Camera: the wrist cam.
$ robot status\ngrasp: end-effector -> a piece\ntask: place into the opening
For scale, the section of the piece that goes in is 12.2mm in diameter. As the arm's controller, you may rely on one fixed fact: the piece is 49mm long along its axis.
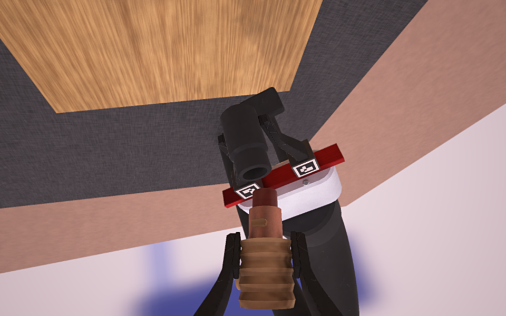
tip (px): [264, 191]
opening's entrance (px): [255, 173]
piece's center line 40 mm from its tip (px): [266, 282]
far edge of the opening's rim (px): [256, 178]
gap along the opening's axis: 11 mm
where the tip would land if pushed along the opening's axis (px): [258, 172]
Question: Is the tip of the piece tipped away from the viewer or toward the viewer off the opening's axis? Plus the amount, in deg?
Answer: 0°
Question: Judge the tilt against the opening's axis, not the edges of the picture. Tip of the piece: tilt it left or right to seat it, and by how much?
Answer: Left by 15°
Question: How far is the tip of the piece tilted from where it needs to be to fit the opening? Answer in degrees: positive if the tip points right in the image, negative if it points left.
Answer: +15°
